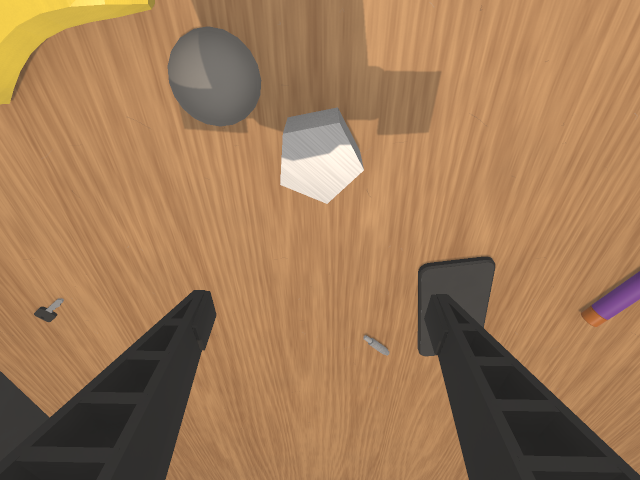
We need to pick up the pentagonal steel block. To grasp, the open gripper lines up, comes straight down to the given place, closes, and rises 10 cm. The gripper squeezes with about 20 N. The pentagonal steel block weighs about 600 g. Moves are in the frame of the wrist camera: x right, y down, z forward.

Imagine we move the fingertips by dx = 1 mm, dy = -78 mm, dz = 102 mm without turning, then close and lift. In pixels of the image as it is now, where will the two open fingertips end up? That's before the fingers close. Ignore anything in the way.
(260, 166) and (382, 168)

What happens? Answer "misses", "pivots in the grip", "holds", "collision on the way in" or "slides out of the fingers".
holds
